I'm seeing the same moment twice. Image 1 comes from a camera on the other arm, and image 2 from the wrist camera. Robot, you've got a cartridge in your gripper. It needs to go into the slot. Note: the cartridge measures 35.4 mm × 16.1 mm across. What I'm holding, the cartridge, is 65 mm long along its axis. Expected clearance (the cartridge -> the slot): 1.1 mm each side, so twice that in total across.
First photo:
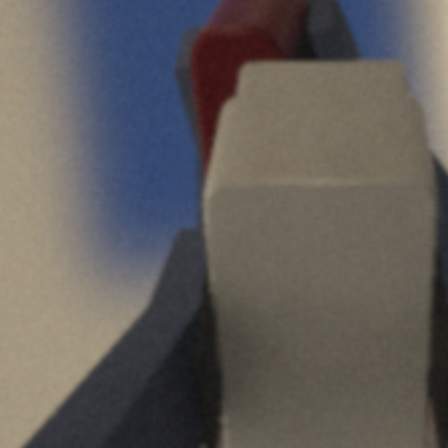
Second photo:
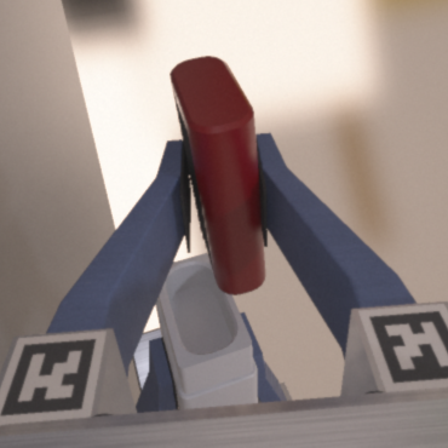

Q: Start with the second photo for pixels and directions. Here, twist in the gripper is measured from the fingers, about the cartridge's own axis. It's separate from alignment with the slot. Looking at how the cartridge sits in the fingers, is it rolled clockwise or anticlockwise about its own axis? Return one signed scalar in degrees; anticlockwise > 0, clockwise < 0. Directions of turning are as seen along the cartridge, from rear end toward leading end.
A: 12.0

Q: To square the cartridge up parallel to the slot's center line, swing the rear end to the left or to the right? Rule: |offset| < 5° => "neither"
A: neither

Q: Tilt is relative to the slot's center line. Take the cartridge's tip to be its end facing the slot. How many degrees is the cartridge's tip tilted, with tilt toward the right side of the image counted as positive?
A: 3.4°

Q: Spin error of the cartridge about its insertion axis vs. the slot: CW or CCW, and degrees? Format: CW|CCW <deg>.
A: CW 3.5

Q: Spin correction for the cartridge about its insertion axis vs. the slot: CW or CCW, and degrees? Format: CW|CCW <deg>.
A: CCW 3.5

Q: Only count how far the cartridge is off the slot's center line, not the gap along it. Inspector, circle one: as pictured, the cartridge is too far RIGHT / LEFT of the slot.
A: Right

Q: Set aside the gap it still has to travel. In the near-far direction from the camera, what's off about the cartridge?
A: It's too far from the camera.

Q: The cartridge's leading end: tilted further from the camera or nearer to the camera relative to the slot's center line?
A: further

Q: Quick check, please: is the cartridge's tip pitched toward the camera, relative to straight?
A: No

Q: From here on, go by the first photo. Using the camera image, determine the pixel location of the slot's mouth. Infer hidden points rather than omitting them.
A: (325, 193)

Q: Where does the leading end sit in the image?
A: (244, 129)

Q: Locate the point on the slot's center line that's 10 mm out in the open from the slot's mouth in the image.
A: (326, 163)

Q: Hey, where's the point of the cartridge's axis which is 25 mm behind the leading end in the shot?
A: (264, 80)

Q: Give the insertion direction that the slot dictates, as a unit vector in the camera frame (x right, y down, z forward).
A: [0.00, 0.54, -0.84]

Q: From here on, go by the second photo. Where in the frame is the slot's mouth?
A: (198, 303)

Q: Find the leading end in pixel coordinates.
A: (231, 252)

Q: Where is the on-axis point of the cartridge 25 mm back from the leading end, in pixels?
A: (224, 199)

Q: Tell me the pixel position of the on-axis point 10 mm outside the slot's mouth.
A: (196, 284)

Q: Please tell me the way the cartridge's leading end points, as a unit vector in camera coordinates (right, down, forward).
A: [0.09, 0.76, 0.64]

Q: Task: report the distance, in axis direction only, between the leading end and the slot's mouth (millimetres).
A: 17.4

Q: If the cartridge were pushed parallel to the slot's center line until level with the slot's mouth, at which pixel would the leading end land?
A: (233, 286)

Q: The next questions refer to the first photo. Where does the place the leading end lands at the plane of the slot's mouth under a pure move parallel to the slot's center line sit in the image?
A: (236, 178)
